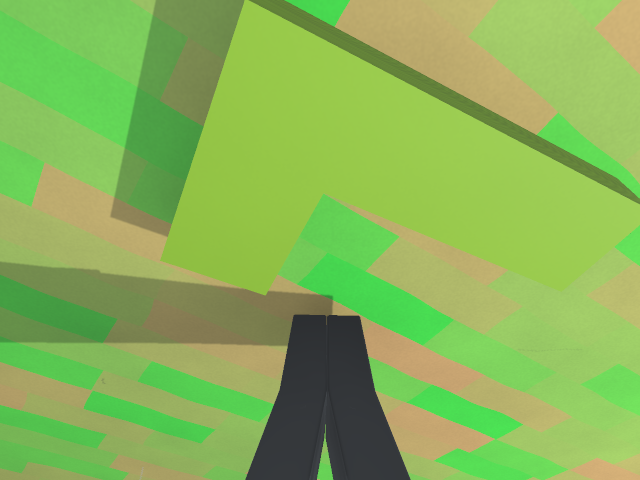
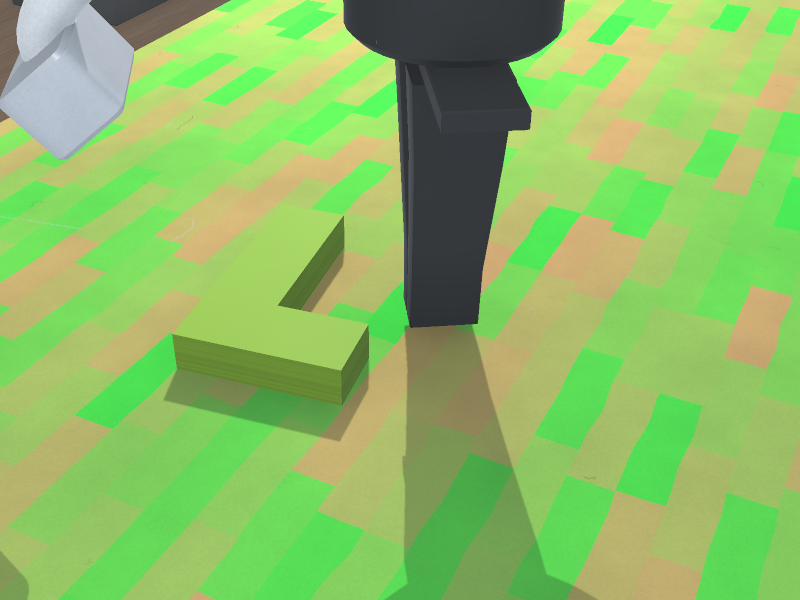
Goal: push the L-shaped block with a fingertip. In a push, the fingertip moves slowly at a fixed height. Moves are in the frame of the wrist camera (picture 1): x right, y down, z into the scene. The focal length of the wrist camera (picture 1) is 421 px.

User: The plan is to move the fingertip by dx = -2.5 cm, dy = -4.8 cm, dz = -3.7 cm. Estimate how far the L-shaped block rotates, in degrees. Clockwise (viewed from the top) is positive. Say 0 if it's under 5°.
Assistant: 46

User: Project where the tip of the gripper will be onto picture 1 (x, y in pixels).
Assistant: [205, 154]

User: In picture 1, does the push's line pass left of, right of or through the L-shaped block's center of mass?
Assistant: Left of it
